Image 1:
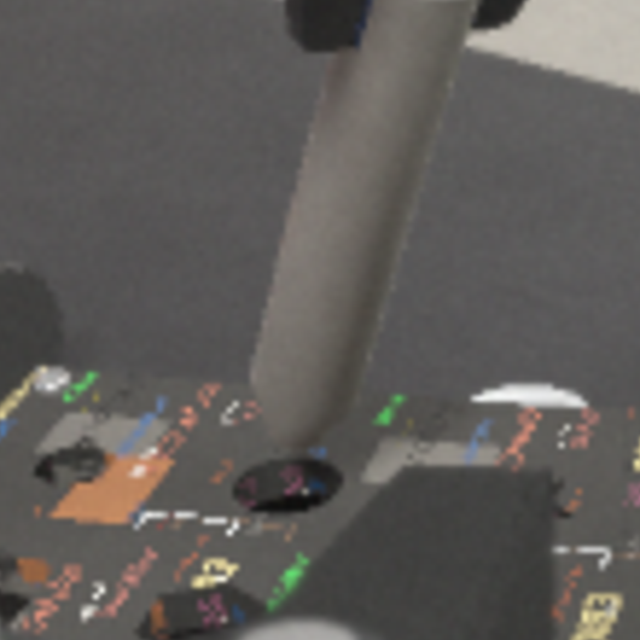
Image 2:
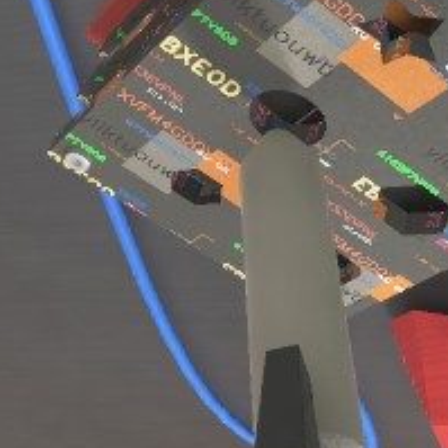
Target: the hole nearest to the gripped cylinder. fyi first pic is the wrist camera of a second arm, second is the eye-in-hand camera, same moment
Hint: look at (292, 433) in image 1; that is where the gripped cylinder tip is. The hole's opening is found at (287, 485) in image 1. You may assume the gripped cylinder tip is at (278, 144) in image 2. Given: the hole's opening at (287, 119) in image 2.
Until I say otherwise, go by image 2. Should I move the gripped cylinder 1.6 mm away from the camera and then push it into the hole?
No. Swing the gripped cylinder's back end 14 degrees left and 17 degrees away from the camera, pivoting on its tip. Then make that move, and guide it straight in.
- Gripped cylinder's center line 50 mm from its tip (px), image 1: (374, 131)
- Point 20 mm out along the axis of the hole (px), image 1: (270, 356)
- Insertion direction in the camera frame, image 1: [0.01, 0.93, 0.37]
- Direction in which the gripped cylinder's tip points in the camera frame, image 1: [-0.33, 0.80, 0.49]
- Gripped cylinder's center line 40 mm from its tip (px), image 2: (294, 293)
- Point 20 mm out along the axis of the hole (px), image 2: (260, 198)
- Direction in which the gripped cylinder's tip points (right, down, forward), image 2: [-0.11, -0.67, 0.74]
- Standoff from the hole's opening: 7.9 mm
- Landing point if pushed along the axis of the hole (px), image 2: (288, 114)
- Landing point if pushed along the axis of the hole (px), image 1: (299, 483)
